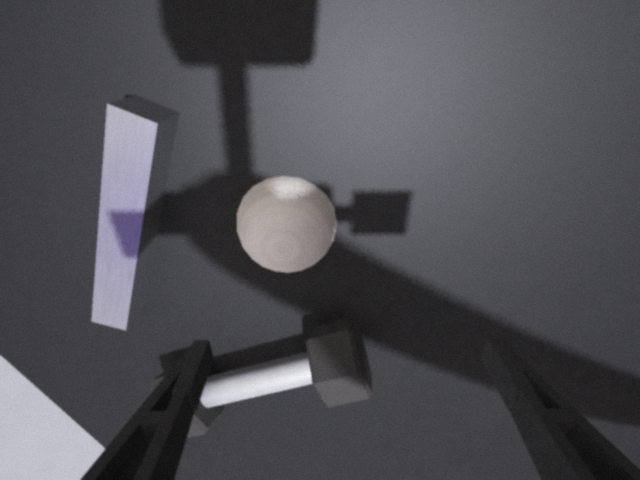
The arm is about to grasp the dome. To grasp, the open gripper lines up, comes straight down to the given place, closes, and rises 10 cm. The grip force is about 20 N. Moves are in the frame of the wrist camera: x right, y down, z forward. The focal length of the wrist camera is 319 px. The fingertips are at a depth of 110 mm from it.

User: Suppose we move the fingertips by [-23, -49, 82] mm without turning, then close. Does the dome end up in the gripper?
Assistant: No

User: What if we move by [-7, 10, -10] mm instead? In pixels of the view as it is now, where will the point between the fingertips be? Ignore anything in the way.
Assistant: [329, 393]

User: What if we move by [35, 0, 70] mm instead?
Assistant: [399, 306]

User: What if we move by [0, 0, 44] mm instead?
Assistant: [340, 318]

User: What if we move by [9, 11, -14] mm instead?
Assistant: [381, 399]

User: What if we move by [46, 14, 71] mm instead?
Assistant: [417, 330]
